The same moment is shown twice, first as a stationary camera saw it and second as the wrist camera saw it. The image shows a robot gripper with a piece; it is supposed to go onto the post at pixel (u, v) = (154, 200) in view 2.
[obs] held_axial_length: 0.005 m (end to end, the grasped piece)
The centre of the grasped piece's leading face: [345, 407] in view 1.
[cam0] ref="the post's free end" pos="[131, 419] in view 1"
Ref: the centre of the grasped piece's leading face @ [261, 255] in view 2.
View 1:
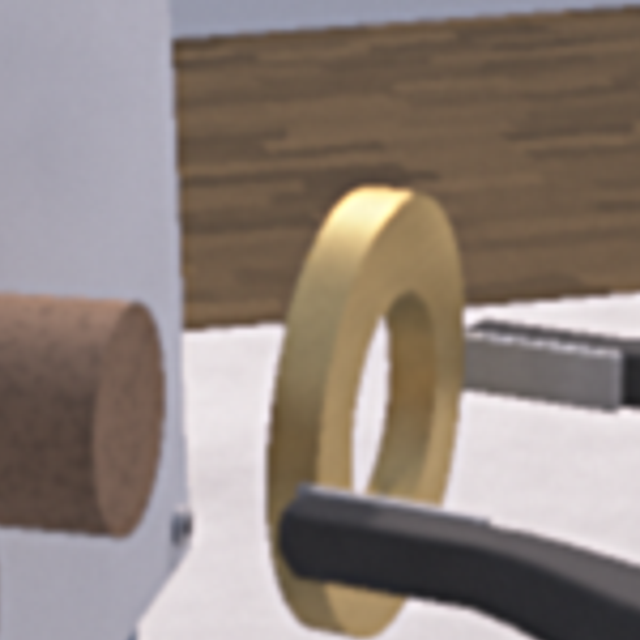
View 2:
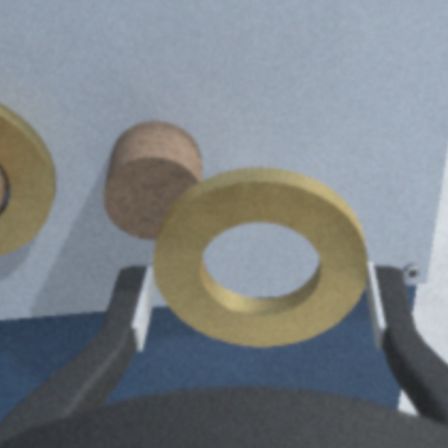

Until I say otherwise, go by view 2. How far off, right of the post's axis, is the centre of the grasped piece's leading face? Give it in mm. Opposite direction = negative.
22.0

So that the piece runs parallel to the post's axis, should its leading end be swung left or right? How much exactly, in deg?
left, 7 degrees

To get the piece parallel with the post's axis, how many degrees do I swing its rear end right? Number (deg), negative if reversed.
7

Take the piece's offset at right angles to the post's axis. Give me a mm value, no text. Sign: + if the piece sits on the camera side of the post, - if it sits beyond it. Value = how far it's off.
-5.4

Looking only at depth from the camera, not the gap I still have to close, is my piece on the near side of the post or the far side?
It's on the far side.
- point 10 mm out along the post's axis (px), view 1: [237, 427]
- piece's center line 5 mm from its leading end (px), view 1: [394, 415]
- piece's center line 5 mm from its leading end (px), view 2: [260, 270]
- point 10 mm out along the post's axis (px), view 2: [151, 226]
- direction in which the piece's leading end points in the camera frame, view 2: [0.00, -0.55, 0.83]
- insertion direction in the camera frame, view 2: [-0.12, -0.52, 0.84]
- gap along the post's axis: 14.7 mm
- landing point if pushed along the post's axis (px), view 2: [254, 215]
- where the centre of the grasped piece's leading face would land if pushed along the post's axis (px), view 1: [200, 396]

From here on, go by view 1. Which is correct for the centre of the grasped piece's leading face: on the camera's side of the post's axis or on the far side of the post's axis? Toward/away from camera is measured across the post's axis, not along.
far side

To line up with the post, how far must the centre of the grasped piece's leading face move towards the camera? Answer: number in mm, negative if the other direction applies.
22.5

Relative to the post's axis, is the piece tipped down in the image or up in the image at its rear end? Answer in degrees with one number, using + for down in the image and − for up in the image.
4

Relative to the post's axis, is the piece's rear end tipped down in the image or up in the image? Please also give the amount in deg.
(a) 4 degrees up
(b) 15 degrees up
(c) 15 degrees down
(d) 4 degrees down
d
